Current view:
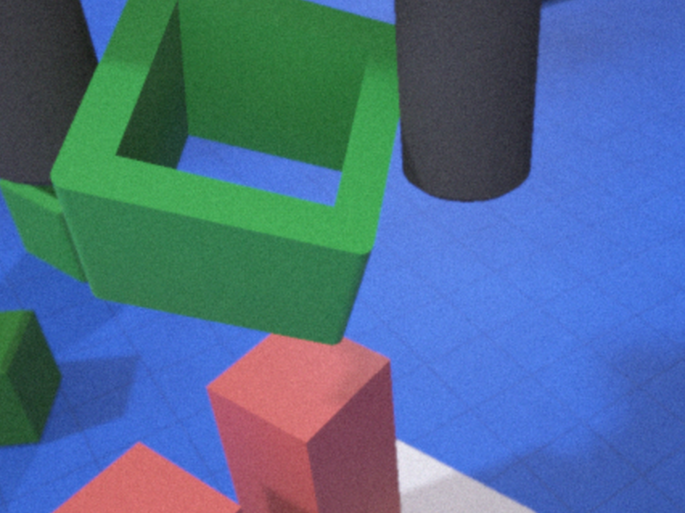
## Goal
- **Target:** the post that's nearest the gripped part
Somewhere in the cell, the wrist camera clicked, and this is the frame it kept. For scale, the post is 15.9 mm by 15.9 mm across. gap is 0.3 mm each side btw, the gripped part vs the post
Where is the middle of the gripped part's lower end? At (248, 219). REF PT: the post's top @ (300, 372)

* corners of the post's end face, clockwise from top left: (206, 386), (295, 313), (390, 359), (305, 442)
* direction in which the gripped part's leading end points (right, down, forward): [-0.26, 0.44, 0.86]
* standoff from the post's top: 25.1 mm
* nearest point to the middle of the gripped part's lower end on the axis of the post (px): (271, 204)
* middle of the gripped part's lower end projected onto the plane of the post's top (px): (281, 388)

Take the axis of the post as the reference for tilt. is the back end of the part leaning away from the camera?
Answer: no

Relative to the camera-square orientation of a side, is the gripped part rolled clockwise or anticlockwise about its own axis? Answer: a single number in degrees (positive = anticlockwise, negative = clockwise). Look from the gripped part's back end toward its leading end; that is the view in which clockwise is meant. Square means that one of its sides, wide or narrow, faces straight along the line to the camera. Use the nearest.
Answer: -12

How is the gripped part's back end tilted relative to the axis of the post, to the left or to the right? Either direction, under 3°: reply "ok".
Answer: right

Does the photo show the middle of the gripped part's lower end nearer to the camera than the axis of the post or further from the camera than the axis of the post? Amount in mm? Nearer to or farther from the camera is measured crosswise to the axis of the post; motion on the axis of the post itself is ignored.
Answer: nearer, 2.1 mm

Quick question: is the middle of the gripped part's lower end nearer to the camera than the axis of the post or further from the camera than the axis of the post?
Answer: nearer

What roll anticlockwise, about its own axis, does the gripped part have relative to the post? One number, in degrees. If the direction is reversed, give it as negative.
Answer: +29

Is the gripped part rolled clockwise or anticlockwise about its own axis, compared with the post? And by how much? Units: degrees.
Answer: anticlockwise, 29°
